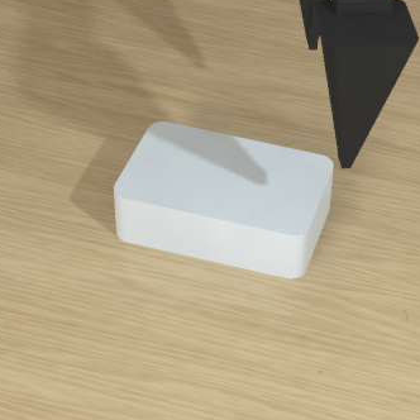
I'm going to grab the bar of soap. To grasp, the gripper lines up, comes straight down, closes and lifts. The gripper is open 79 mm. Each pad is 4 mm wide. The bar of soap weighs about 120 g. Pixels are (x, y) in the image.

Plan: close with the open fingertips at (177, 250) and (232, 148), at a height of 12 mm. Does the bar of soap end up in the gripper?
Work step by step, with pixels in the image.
Way in: clear.
The fingers overlap it by 15 mm from their tips.
Width at the pads: 59 mm
Once gripped, the pads press on it head-on.
Weight: about 120 g
Center of mass: (225, 197), 10 mm horizontally from the middle of where it's gripped
The pads can hold that.
Answer: Yes.
